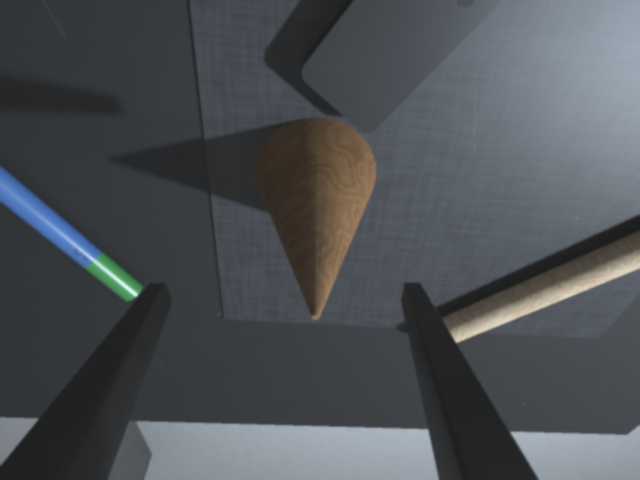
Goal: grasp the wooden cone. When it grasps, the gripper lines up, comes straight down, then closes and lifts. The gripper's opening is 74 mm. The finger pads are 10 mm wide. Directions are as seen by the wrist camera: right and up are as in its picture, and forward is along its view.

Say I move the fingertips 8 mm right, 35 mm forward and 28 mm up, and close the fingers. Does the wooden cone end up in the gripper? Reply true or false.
false

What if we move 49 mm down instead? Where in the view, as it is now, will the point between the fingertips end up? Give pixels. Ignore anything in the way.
(286, 447)

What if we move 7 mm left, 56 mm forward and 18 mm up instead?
(282, 237)

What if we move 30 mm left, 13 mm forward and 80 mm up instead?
(204, 58)

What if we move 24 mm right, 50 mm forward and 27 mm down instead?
(349, 335)

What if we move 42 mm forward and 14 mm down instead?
(295, 311)

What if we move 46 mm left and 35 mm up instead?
(142, 180)

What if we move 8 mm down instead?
(286, 318)

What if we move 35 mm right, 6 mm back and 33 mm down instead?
(401, 403)
